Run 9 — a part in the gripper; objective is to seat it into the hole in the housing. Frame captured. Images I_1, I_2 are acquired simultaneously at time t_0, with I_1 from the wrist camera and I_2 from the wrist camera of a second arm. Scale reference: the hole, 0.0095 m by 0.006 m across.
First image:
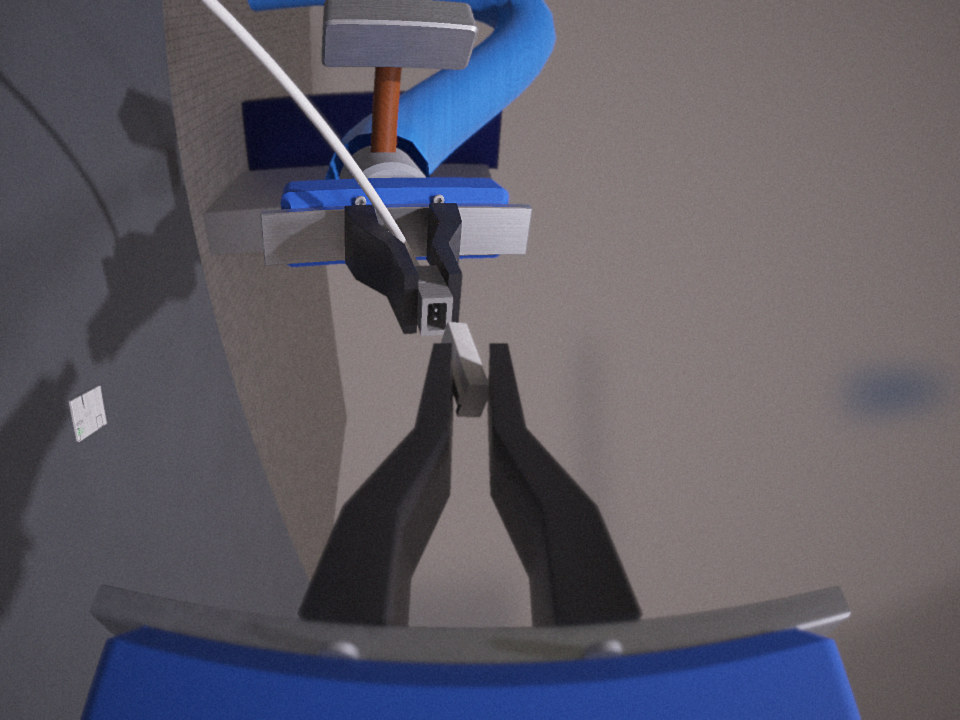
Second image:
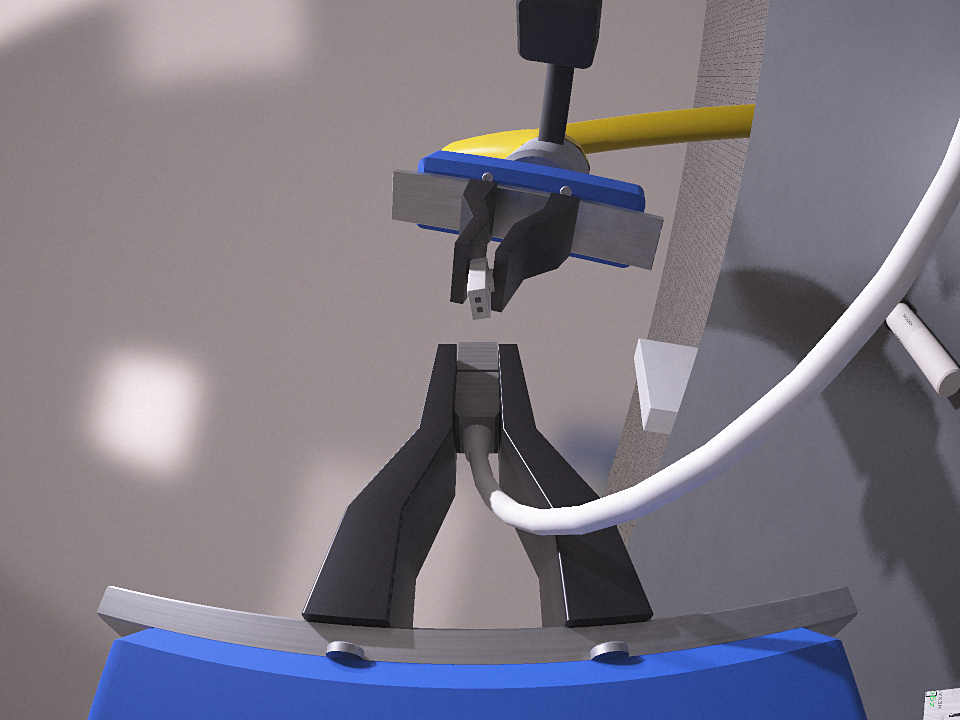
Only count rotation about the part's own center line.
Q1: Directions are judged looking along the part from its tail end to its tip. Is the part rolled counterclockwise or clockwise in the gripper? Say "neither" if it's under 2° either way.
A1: Clockwise
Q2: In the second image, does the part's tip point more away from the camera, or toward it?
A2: Toward
